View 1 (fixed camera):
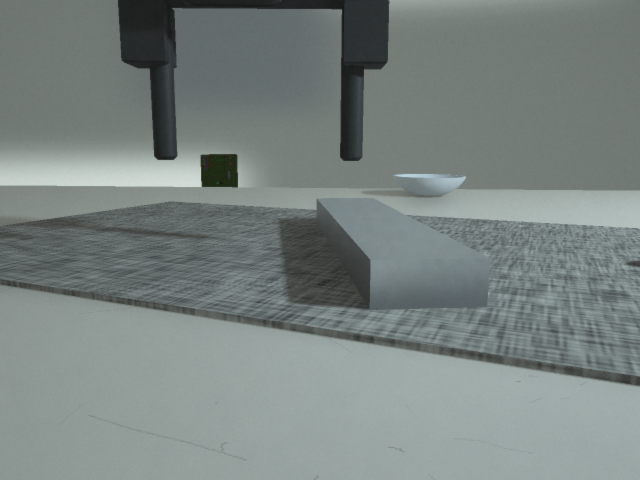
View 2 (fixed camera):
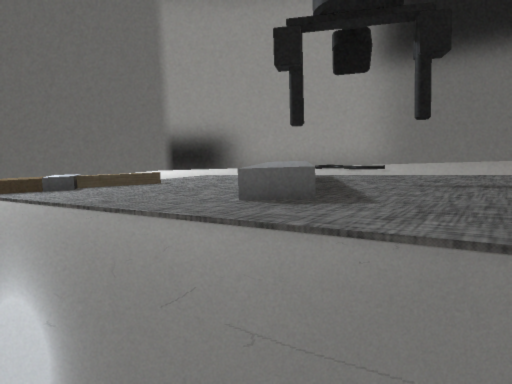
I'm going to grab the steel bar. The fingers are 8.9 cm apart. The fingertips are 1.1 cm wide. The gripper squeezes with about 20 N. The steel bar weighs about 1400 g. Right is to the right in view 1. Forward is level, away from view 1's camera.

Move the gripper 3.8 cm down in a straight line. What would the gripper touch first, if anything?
The steel bar
